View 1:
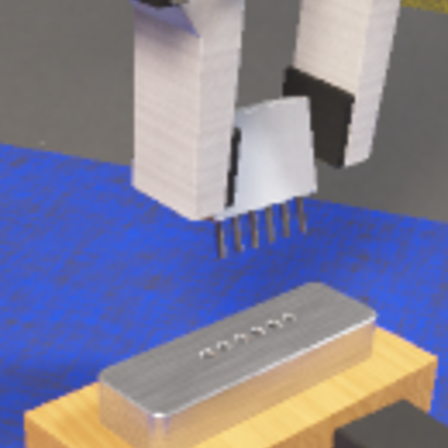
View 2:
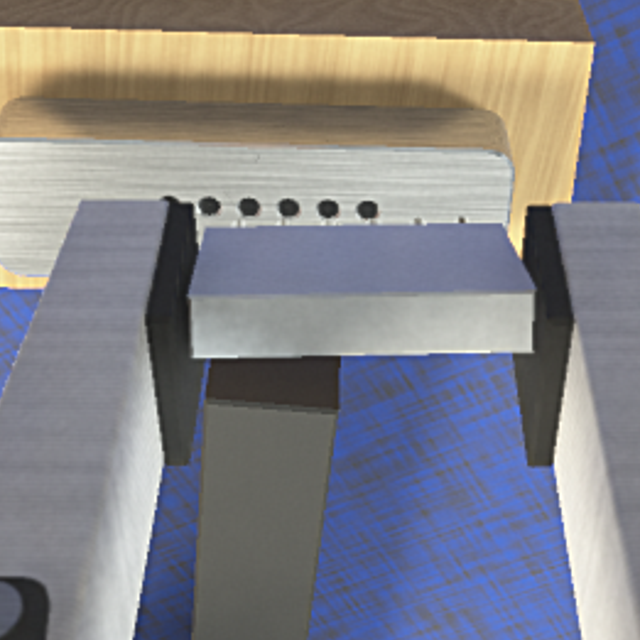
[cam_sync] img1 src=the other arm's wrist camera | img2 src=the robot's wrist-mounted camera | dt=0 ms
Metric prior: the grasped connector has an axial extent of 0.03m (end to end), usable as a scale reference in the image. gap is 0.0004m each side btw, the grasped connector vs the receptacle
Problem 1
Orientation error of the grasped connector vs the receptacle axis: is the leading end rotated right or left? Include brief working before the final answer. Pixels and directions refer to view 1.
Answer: Leading end at [262, 244]
20 mm back along its center line: [252, 154]
If it were straight, that would be at [269, 159]
The difference has a component of 16.6 px left
At about 4.67 px/mm, that's 16.6 / 4.67 = 3.6 mm
Its back end leans asin(3.6 / 20) = 10° that way, so its leading end points right
=> Right
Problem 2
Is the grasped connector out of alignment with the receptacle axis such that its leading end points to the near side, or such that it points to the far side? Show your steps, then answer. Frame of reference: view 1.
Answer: If it were straight, the grasped connector would be seen about 64° from end-on
It's seen about 77° from end-on
Its back end leans 77 - 64 = 13° to the far side, so its leading end points to the near side
=> Near side
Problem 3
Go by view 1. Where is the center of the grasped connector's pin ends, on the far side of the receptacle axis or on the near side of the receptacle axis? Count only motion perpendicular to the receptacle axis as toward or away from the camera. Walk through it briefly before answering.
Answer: View 1: leading end at [262, 244], receptacle at [250, 335]
View 2: leading end at [351, 226], receptacle at [268, 208]
Let g be the gap along the axis, d the offset away from view 1's camera, and s the offset to the right in view 1
s ≈ 1.4 mm
In view 1 it looks 20.3 mm out along the axis: 0.86 g + 0.51 d = 20.3
In view 2 it looks 0.9 mm out along the axis: 0.55 g - 0.64 d + 0.53 s = 0.9
Solving: g = 15.7 mm, d = 13.3 mm
=> Far side
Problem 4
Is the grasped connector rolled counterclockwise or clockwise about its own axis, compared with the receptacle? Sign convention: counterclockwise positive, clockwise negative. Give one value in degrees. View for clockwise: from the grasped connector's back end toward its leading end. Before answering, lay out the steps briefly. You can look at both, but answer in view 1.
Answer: Across its leading end, its midline runs from [219, 258] to [303, 230]
Matched to the receptacle, that would run from [218, 258] to [304, 230]
So it's rolled about 1° counterclockwise
=> 1
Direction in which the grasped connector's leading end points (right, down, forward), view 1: [0.11, 0.94, 0.31]
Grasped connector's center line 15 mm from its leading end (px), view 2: [356, 270]
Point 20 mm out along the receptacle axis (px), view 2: [257, 304]
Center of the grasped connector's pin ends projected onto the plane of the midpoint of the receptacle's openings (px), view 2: [352, 156]
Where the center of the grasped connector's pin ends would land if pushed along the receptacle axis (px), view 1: [258, 306]
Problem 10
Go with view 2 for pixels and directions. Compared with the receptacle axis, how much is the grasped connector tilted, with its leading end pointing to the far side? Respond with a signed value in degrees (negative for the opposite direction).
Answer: 17
